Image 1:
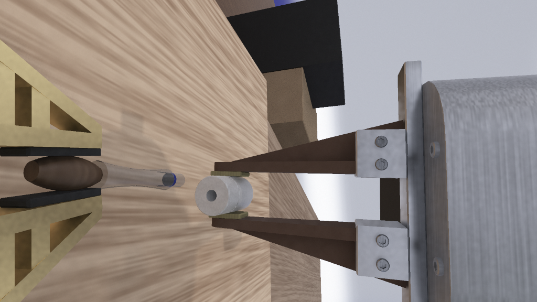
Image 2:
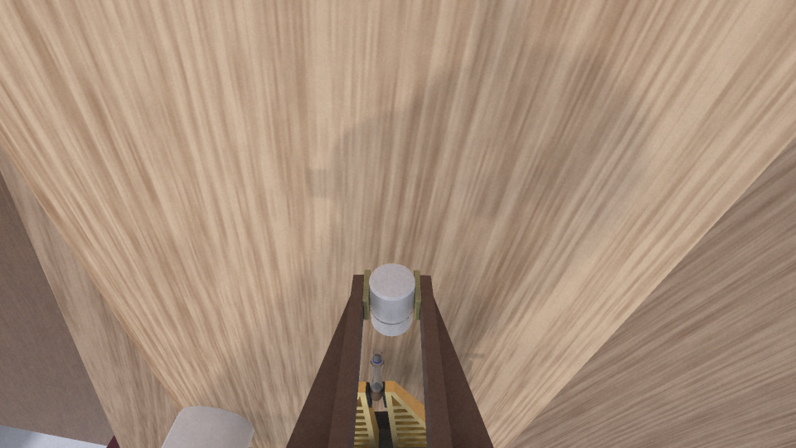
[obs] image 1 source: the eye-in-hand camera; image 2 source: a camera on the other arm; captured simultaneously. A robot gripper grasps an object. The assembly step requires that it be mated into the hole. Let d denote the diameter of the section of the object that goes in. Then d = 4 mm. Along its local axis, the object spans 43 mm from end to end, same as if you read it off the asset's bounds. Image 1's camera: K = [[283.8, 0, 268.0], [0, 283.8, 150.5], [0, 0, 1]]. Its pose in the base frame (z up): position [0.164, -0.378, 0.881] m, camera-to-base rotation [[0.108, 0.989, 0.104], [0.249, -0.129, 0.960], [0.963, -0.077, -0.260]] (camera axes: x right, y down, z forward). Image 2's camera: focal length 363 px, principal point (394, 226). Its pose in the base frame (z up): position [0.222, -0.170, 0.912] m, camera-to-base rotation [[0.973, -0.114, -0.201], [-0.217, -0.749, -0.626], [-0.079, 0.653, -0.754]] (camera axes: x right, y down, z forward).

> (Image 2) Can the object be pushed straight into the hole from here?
No. Swing the object's tail end 4° away from the viewer, pivoting on its tip. Move the object 5.9 mm to the right and 2.1 mm away from the viewer. Then slide it straight in.
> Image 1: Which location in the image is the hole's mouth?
(211, 195)
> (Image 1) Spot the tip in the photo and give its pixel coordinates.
(179, 180)
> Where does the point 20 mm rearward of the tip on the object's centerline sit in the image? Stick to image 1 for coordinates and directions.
(132, 177)
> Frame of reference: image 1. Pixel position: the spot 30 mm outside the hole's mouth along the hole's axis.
(156, 200)
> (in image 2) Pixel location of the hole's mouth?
(391, 318)
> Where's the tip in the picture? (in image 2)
(377, 352)
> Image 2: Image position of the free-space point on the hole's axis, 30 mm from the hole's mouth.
(391, 354)
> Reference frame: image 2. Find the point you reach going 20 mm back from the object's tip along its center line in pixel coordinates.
(376, 375)
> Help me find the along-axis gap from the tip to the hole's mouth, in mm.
23.0 mm
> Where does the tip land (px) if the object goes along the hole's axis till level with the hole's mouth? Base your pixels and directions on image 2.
(376, 323)
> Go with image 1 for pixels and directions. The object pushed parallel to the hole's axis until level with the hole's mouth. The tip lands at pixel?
(217, 180)
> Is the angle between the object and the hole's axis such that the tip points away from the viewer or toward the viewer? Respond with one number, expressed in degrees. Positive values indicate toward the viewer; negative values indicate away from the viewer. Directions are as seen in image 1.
-4
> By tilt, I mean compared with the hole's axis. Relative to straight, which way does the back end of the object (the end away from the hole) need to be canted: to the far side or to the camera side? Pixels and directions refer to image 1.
Far side
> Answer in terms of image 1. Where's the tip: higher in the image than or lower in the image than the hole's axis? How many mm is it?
Higher, 5.6 mm
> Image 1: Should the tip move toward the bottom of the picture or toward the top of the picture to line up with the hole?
Down
